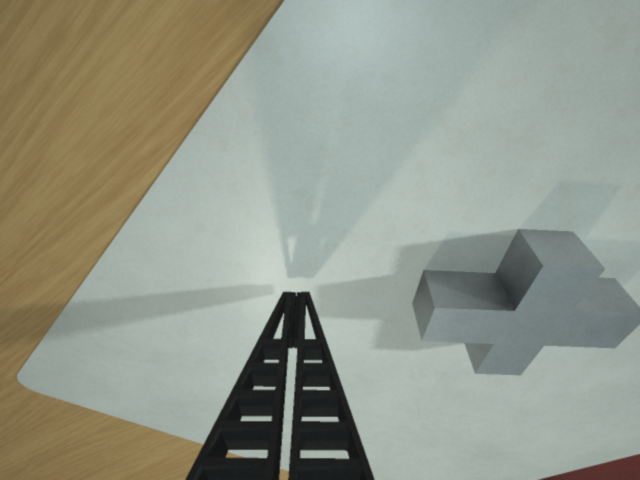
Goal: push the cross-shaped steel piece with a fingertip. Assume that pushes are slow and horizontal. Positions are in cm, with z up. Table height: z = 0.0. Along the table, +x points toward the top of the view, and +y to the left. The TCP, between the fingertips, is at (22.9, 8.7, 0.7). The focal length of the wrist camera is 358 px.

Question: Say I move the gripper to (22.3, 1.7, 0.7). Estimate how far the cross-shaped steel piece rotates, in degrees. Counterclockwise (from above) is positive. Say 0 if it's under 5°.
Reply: 0

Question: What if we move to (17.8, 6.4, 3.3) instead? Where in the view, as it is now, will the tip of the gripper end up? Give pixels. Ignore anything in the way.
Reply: (346, 409)

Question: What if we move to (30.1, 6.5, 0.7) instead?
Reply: (359, 140)

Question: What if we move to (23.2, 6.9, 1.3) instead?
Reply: (338, 302)
